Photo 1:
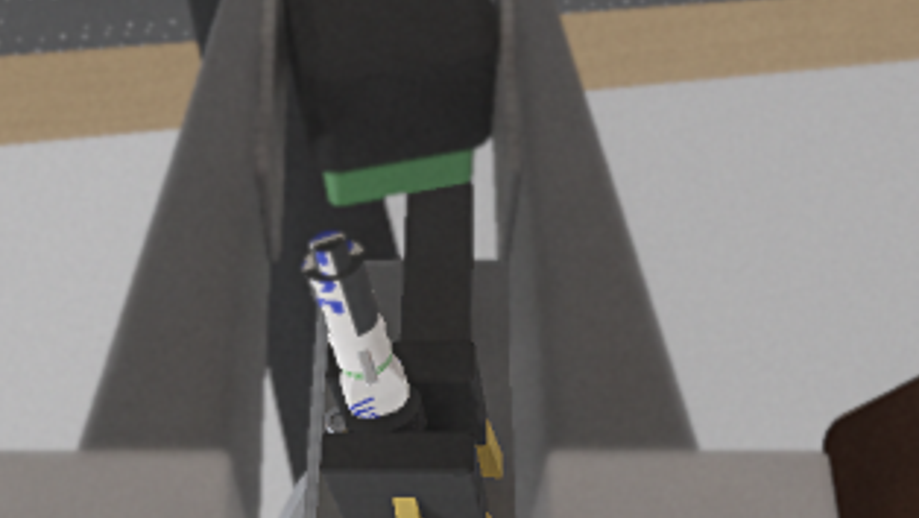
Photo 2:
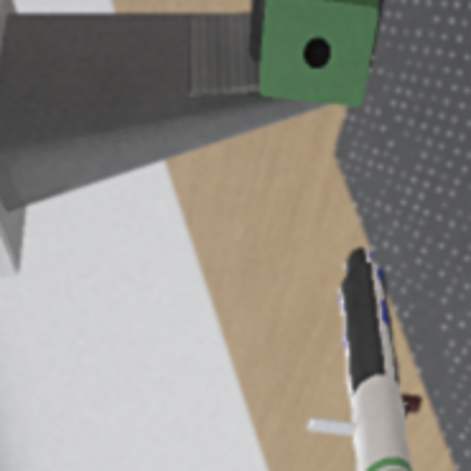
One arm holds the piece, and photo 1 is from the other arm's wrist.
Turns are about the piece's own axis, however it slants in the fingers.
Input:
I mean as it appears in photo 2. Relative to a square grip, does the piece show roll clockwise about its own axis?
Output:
Yes
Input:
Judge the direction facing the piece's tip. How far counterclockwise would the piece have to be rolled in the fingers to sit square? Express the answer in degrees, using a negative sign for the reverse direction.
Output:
-19
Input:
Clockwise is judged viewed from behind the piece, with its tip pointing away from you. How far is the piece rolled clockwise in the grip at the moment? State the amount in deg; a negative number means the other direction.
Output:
+19
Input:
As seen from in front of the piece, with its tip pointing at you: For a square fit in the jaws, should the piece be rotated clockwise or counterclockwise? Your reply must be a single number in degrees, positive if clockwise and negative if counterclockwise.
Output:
+19
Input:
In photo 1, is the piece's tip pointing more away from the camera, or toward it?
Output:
Toward
